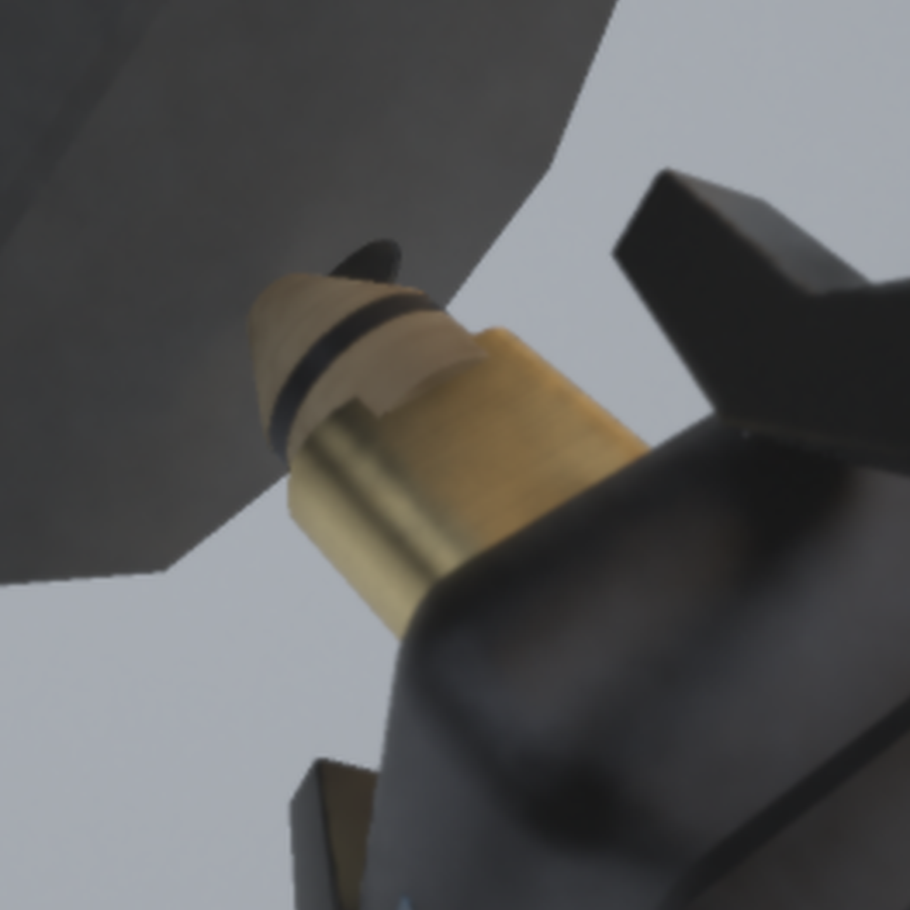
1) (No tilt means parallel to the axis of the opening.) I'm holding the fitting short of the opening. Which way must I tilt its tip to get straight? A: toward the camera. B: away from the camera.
A
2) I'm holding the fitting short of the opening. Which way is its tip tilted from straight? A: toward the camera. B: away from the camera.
B
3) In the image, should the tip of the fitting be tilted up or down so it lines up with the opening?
down
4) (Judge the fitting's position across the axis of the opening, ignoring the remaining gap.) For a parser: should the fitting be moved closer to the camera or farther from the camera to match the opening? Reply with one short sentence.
It should be moved farther from the camera.
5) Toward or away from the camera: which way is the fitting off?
Toward the camera
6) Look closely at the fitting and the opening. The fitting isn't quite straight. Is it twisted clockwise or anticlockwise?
anticlockwise
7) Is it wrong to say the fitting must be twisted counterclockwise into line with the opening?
Yes
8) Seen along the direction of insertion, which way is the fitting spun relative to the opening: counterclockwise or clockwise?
It's spun counterclockwise.
